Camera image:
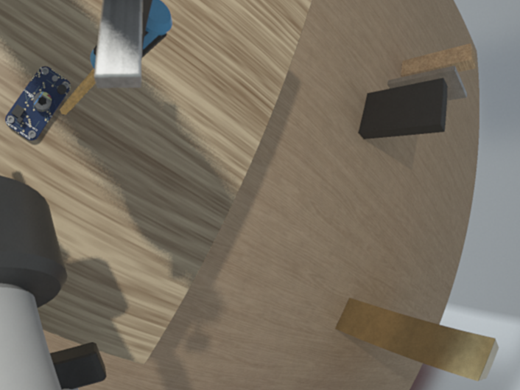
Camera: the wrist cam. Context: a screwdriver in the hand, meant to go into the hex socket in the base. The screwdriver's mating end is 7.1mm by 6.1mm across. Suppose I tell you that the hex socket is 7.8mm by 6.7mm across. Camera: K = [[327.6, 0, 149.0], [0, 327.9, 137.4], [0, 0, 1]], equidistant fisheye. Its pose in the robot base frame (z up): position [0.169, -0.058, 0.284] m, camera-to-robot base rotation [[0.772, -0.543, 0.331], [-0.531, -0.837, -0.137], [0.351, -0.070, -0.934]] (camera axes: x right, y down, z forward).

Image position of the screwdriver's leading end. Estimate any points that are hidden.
(63,110)

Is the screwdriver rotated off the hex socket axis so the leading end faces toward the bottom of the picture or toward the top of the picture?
Down

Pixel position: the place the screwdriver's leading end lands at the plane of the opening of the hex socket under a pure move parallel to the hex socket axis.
(61,114)

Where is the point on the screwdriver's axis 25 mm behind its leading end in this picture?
(75,97)

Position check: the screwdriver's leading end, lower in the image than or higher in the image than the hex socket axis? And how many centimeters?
1.1 cm lower

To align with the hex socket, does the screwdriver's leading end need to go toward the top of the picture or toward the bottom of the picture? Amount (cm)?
1.1 cm up

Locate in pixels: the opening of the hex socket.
(42,100)

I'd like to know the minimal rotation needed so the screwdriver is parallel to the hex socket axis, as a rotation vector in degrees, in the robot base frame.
[4, -19, 0]

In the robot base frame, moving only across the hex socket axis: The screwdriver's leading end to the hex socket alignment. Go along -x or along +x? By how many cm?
0.7 cm -x

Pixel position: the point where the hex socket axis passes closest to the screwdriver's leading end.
(43,95)

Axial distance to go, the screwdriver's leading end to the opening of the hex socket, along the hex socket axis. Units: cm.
Can't tell exactly when looking along the axis: about 1.1 to 3.9 cm. A side view would help.

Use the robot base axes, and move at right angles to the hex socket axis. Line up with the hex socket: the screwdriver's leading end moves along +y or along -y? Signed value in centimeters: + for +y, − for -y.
1.8

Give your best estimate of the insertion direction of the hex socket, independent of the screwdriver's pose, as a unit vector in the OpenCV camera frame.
[-0.35, 0.07, 0.93]

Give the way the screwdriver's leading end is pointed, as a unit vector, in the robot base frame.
[-0.33, -0.08, -0.94]

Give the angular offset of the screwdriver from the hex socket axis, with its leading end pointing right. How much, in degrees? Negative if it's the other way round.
-13

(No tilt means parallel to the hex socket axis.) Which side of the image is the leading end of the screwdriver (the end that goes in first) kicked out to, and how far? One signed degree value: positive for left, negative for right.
13°

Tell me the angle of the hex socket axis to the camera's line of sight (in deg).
11
